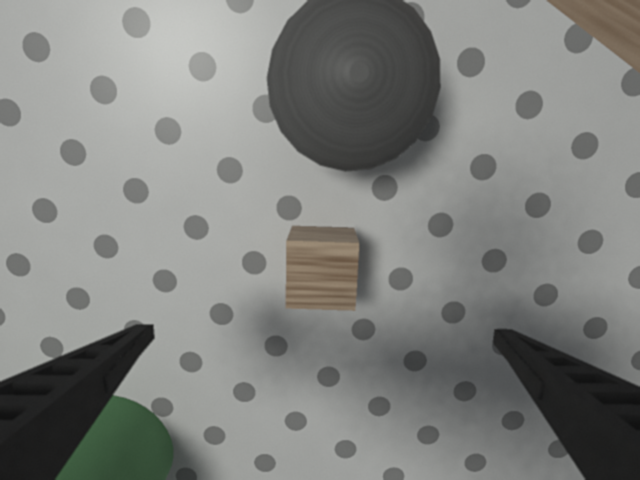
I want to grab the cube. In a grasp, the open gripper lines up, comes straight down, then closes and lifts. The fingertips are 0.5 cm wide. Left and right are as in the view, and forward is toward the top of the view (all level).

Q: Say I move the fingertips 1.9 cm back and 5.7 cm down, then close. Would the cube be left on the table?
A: Yes.

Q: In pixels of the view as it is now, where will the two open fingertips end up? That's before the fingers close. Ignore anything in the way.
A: [207, 311] and [439, 314]

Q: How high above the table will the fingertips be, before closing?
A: 1.3 cm
